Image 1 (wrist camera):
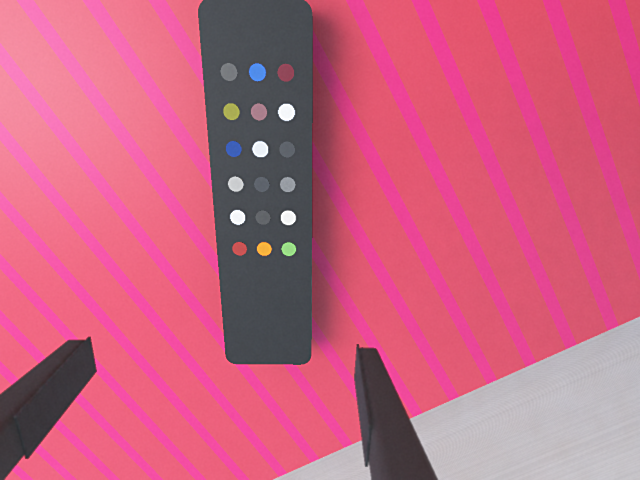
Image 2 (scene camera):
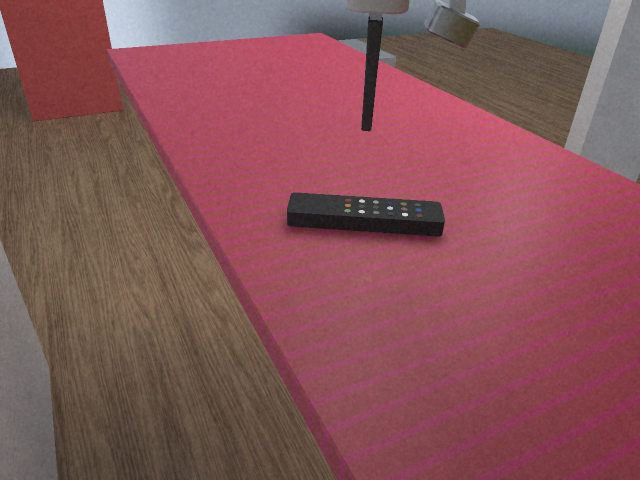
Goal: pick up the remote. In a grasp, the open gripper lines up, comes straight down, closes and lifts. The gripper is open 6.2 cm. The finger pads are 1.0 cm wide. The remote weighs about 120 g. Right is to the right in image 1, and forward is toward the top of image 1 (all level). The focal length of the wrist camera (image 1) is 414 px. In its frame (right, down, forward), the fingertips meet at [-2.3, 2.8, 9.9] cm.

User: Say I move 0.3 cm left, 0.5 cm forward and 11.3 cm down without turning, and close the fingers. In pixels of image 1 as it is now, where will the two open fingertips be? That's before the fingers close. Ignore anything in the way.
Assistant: [202, 206] and [329, 210]

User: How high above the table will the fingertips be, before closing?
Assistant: 1.2 cm

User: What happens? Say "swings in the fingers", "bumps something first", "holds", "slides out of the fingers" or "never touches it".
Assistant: holds

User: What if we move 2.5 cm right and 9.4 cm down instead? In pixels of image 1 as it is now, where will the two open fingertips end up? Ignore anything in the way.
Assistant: [255, 228] and [392, 233]
